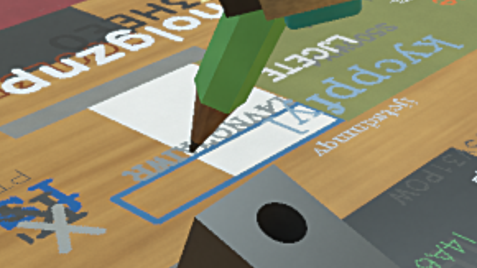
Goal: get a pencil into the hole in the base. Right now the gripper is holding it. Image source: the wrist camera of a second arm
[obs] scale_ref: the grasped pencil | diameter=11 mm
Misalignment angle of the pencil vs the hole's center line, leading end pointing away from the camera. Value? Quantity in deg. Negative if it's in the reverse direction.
7

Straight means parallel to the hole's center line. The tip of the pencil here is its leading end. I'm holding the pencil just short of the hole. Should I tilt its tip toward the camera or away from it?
Toward the camera.

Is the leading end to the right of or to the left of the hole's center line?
left

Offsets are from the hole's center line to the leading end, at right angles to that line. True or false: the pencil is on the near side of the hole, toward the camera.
False

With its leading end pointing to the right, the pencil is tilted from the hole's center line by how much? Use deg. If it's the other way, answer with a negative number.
-6

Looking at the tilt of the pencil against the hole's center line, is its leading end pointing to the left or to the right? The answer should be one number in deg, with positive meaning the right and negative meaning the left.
-6

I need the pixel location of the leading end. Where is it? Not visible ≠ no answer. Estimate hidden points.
[191, 151]

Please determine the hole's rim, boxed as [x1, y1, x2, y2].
[256, 202, 307, 243]

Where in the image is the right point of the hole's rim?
[306, 232]

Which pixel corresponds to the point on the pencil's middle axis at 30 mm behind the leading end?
[237, 55]

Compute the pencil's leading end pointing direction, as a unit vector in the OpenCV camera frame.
[-0.36, 0.45, 0.82]

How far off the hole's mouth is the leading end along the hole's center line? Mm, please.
7 mm

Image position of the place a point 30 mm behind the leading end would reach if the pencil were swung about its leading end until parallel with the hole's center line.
[228, 36]

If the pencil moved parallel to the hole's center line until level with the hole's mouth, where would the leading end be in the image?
[184, 173]

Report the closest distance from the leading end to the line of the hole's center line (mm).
24 mm

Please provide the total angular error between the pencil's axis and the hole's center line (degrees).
9°
